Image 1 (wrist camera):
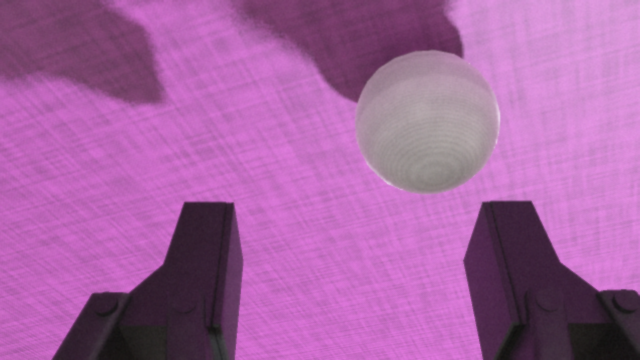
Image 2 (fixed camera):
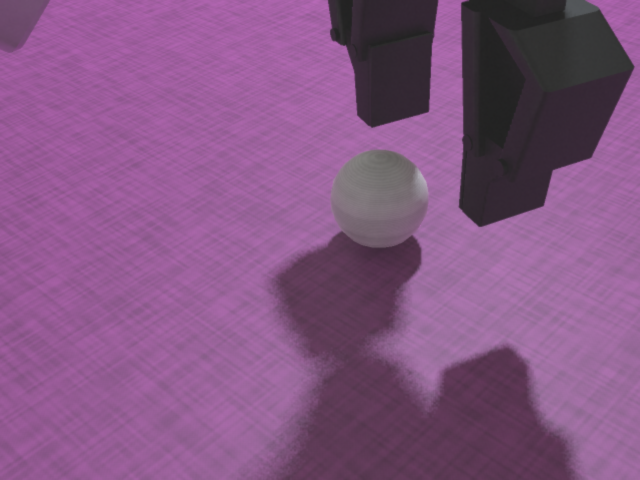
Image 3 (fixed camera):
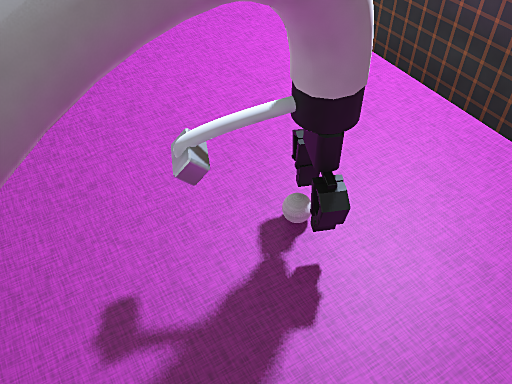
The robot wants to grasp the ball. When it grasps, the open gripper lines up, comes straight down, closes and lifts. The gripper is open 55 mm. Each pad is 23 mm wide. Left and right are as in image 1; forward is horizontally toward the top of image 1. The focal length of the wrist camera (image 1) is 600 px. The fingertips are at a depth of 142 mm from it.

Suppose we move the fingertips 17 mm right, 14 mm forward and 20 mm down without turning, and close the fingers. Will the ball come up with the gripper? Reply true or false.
true

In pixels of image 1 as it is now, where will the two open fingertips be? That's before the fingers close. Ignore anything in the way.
[310, 131] and [538, 131]
